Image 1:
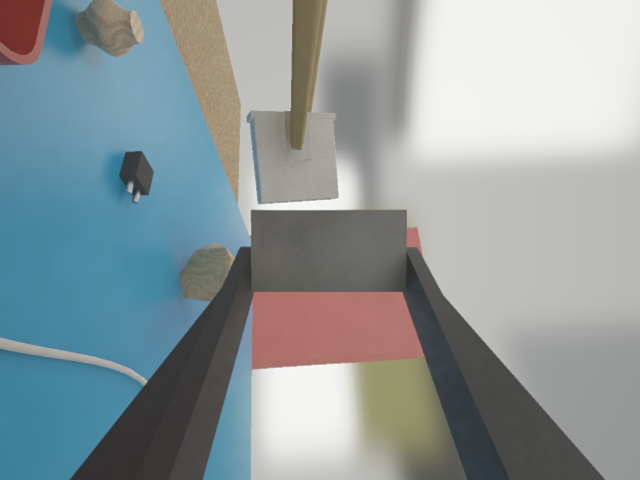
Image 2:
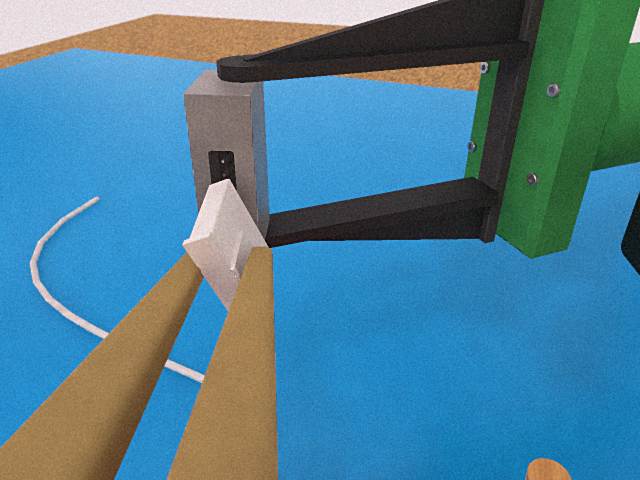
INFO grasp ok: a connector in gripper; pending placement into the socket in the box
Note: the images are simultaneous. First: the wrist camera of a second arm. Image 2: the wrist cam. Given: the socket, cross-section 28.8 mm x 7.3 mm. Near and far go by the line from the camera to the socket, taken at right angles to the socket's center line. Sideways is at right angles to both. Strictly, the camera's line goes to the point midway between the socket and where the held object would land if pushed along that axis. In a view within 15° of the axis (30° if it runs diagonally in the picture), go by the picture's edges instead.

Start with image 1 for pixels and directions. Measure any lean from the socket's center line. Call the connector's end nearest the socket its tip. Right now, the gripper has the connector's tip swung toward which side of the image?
Right
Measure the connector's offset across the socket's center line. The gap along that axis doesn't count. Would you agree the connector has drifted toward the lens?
Yes
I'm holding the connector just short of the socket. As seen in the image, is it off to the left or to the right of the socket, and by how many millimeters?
To the left, 6.3 mm
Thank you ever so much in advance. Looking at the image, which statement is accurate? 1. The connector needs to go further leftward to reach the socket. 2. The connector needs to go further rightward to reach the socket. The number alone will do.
2
